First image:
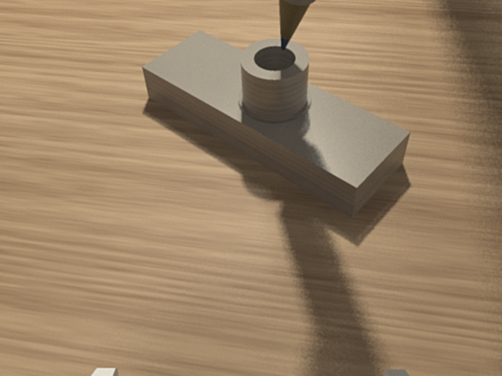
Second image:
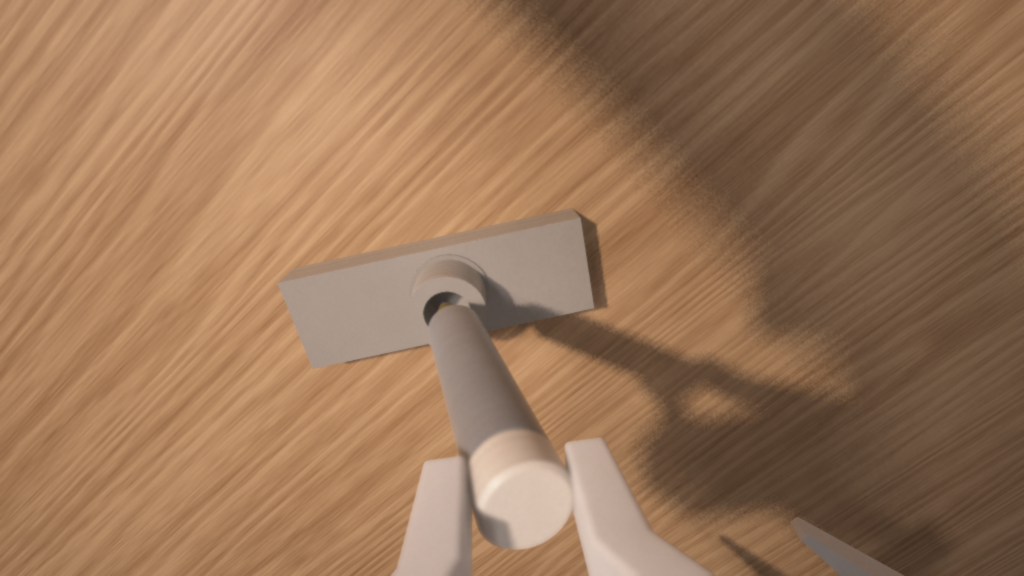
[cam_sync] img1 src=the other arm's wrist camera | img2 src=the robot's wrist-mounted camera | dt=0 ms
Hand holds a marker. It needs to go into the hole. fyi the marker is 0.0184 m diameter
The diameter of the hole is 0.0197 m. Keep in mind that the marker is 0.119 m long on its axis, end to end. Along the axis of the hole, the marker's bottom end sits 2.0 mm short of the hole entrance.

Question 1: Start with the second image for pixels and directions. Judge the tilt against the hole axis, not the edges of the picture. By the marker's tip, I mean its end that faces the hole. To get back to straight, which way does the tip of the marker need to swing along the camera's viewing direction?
Toward the camera
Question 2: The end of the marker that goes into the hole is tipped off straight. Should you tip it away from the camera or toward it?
toward
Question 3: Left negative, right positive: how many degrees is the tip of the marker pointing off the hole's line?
-10°
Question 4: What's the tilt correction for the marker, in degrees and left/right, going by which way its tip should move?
10° right
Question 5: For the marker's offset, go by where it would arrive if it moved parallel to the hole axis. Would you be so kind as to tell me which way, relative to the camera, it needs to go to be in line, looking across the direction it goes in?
Away from the camera
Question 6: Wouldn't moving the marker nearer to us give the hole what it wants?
No
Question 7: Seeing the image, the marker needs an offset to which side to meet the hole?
The right
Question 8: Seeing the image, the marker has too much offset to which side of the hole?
The left
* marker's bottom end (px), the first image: (282, 48)
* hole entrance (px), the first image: (274, 58)
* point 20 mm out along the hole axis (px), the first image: (274, 20)
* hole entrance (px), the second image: (447, 313)
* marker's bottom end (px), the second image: (443, 302)
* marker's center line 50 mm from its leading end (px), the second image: (463, 351)
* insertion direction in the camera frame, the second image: [-0.08, -0.36, 0.93]
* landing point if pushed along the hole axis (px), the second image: (444, 300)
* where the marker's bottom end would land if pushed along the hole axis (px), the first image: (282, 52)
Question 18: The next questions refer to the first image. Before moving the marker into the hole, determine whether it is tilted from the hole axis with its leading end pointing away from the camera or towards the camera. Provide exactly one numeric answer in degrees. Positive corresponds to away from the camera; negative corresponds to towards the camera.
5
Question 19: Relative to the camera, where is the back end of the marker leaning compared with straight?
Toward the camera
